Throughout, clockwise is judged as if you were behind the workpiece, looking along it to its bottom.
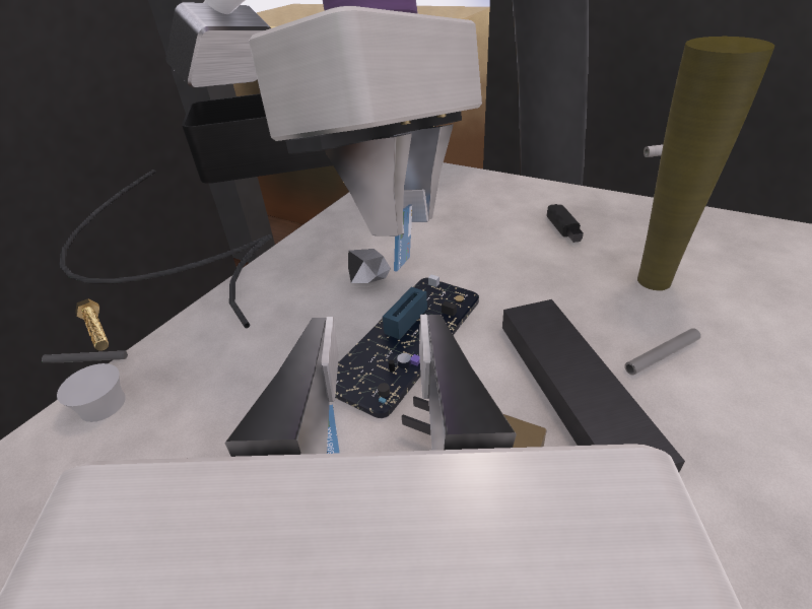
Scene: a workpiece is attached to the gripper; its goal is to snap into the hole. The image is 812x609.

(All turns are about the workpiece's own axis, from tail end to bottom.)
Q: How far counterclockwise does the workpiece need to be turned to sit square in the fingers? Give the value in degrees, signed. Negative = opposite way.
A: -16
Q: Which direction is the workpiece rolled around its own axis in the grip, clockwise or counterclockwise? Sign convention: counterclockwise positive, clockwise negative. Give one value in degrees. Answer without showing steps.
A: 16
